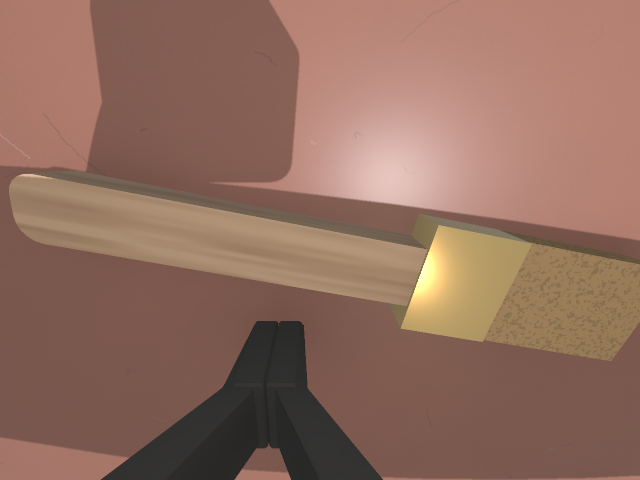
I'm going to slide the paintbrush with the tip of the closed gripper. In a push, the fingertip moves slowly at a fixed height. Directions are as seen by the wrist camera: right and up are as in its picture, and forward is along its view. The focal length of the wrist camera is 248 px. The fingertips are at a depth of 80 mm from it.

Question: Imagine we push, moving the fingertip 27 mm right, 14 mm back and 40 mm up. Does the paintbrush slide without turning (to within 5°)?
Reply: No
